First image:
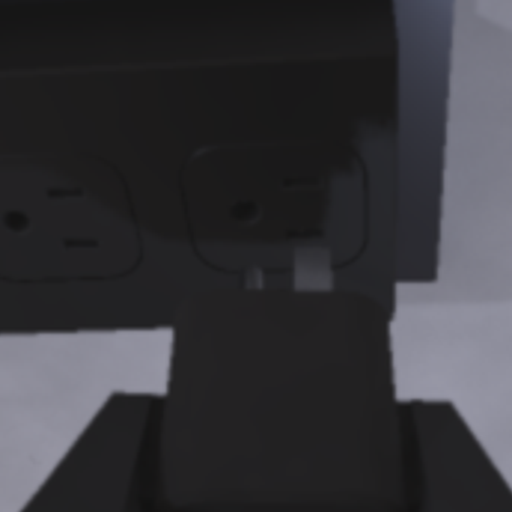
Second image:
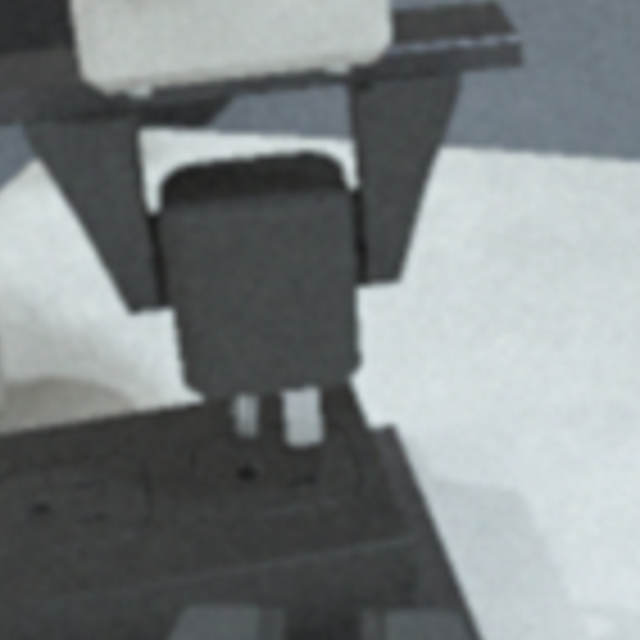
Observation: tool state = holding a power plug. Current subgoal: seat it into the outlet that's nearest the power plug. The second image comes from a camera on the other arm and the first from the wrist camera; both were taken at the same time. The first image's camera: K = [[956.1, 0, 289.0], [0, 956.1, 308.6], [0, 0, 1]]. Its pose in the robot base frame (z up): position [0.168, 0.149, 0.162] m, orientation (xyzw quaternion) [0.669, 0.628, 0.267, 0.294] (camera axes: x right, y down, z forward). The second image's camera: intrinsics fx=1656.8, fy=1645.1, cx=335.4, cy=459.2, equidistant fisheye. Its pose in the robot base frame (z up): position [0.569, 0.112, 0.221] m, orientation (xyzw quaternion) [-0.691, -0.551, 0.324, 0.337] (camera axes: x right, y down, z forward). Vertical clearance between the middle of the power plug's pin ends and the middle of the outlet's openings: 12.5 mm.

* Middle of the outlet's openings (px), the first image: (276, 211)
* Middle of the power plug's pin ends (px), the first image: (282, 274)
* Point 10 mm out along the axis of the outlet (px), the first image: (275, 247)
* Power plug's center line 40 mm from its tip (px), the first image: (280, 459)
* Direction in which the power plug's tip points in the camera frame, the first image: [0.00, -0.73, 0.68]
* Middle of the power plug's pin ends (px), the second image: (277, 428)
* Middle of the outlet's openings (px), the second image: (275, 467)
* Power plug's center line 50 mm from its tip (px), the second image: (254, 207)
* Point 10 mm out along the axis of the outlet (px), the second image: (270, 428)
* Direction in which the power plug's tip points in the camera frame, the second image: [0.07, 0.82, 0.57]
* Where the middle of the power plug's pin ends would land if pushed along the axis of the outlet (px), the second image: (283, 478)
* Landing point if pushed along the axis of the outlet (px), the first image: (283, 228)

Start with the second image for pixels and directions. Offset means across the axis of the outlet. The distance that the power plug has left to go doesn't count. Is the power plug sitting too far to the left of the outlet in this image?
No

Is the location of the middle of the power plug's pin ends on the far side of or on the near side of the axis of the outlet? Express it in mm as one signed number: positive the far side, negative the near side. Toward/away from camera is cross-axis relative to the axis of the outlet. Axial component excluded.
-4

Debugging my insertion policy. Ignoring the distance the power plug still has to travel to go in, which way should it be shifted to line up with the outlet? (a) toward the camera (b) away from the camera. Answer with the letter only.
b

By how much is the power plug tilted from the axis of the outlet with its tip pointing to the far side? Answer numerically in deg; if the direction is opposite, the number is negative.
0

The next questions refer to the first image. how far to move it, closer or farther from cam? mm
closer, 4 mm

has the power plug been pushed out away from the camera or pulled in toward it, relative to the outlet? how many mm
pushed out away from the camera, 4 mm
